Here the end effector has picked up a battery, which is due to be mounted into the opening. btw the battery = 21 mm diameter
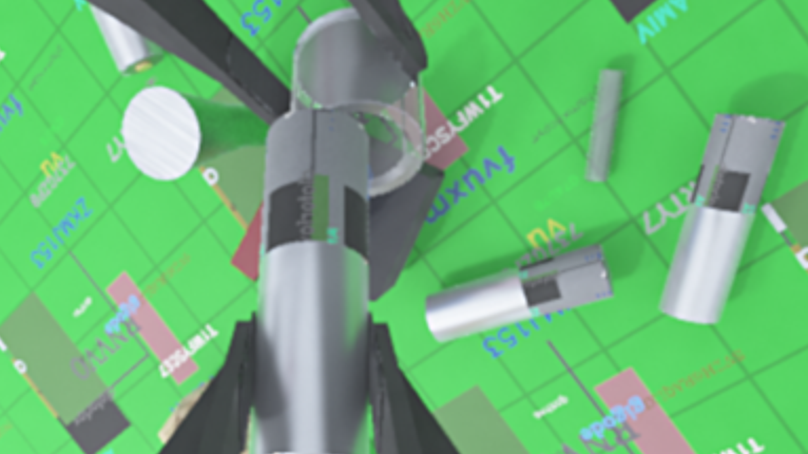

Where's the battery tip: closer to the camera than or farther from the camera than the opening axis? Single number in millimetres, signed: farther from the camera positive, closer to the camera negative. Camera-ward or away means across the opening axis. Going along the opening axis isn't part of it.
-10.2

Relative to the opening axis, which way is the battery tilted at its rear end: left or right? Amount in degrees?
Left, 0.7°

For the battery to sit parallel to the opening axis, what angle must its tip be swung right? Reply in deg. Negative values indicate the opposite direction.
-0.7

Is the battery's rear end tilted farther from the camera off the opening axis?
Yes

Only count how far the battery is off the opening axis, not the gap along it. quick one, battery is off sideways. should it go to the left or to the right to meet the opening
to the right

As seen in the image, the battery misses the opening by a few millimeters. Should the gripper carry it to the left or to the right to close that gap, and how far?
To the right, 8.6 mm
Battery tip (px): (317, 140)
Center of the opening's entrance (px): (357, 153)
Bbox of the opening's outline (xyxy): [309, 117, 406, 185]
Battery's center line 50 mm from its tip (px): (311, 364)
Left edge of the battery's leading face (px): (267, 140)
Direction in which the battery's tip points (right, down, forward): [0.02, -0.93, 0.37]
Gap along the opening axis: 5.7 mm
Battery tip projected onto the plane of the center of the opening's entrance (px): (318, 120)
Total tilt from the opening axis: 5.7°
